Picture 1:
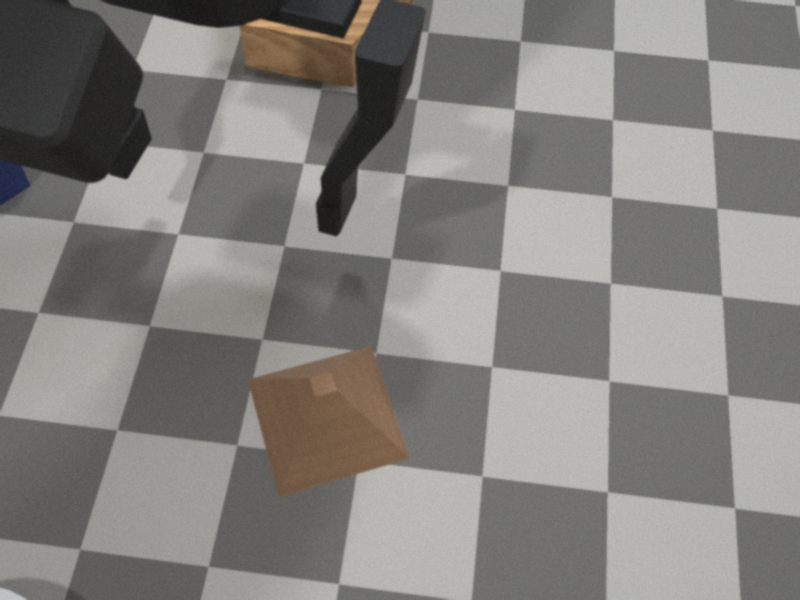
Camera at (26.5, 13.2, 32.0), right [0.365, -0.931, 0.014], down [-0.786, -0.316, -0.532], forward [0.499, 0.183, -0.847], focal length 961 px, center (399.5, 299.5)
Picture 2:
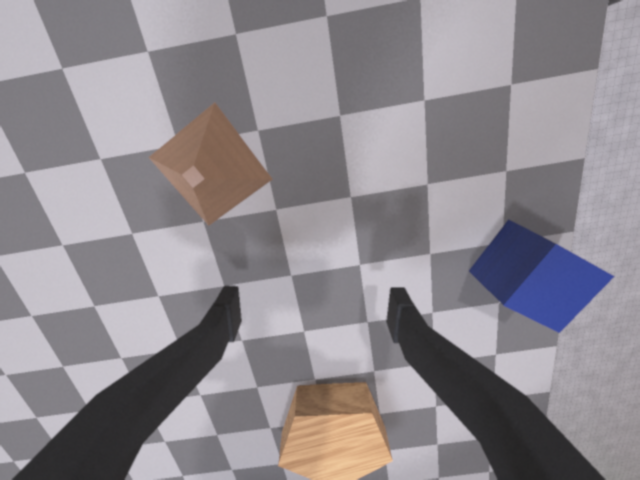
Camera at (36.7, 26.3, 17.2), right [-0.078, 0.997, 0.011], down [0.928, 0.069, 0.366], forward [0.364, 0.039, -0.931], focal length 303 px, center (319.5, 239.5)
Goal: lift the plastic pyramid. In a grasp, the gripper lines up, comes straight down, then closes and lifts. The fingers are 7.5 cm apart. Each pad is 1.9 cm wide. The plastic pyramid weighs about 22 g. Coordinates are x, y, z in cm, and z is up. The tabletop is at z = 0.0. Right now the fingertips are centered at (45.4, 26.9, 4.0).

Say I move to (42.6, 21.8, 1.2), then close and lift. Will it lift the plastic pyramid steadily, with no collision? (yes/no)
no
